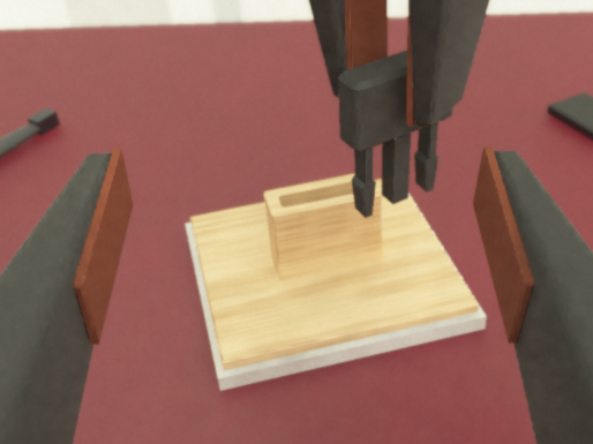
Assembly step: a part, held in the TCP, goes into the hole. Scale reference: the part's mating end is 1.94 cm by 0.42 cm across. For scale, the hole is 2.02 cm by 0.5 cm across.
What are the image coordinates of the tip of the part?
(394, 198)
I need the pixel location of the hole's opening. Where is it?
(322, 193)
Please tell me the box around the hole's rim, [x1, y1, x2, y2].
[277, 179, 366, 208]
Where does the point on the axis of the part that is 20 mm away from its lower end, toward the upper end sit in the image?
(397, 116)
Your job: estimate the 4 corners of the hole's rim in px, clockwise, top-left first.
(277, 196), (360, 179), (366, 191), (282, 208)
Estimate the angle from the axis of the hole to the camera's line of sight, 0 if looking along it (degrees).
54
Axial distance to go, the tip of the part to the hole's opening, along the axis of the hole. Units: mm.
8 mm
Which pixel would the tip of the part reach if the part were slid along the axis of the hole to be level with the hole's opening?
(394, 229)
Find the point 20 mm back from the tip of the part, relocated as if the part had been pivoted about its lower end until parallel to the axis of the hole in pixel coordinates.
(395, 115)
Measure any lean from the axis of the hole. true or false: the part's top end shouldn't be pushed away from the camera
false
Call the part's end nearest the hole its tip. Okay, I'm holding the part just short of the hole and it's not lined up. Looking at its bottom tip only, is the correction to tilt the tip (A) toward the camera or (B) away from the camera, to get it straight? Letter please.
A
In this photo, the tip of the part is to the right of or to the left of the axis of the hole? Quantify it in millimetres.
16 mm right
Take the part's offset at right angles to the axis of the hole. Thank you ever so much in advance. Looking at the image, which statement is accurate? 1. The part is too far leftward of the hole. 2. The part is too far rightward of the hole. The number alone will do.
2
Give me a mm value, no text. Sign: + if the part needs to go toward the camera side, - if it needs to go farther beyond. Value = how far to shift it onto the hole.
-14
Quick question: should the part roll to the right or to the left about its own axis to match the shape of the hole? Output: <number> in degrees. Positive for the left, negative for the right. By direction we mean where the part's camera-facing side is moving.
16
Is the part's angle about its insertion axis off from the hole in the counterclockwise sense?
Yes.
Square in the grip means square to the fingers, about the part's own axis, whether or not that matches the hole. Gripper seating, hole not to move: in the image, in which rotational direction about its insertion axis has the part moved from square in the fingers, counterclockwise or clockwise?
Clockwise
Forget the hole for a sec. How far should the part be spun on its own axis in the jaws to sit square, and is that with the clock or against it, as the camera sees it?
22 degrees against the clock
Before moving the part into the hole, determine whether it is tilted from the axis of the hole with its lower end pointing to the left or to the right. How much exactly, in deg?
1 degree left
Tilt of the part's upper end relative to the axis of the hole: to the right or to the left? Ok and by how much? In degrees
1 degree right
